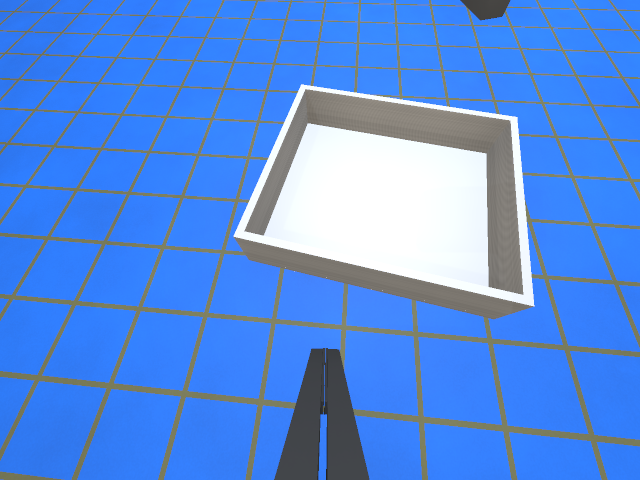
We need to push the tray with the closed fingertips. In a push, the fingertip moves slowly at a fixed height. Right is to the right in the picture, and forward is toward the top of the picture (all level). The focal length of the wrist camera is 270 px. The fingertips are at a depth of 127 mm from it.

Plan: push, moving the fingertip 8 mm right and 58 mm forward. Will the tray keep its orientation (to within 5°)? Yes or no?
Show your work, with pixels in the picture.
The push goes from [325, 353] to [339, 241].
In the picture, it goes mostly up.
The center of mass is at [383, 192].
The push's line passes left of the center of mass.
Pushing up, left of the center of mass, turns it clockwise.
Answer: No
